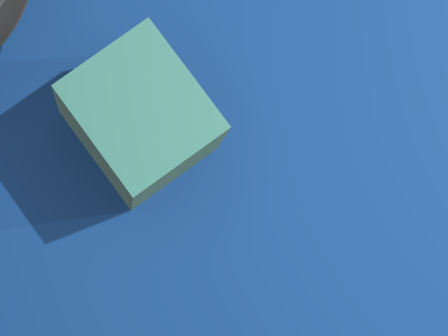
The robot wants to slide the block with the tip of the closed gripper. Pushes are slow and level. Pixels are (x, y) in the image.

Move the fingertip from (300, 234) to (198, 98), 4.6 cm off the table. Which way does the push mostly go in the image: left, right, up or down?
up

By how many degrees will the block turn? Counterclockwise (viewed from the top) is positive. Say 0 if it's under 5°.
28
